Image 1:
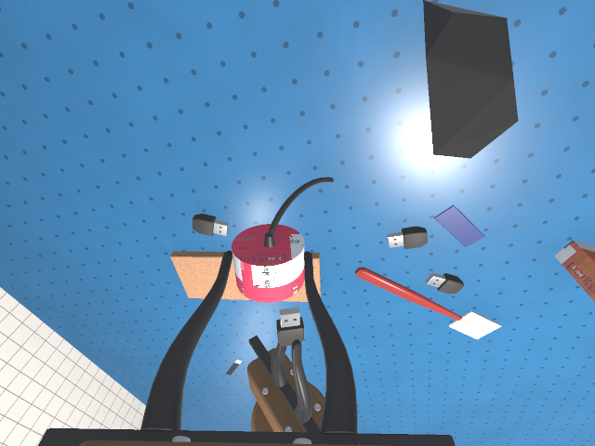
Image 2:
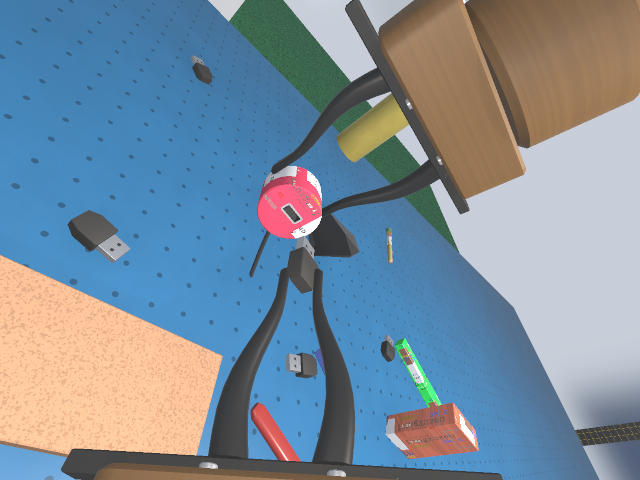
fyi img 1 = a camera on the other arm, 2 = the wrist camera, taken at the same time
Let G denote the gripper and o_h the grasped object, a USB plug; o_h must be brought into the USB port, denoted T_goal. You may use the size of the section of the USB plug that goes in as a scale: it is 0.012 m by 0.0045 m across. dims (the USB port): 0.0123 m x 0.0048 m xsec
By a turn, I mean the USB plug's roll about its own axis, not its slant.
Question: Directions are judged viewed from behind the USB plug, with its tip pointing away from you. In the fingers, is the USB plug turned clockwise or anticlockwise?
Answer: Anticlockwise
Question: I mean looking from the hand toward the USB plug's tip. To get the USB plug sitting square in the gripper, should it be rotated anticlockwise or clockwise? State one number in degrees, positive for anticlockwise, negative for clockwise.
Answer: -26.3
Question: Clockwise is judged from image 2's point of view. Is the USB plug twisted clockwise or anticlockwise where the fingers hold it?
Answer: Anticlockwise
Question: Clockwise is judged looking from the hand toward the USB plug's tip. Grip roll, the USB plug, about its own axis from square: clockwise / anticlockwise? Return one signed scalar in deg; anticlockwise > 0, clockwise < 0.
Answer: 26.3
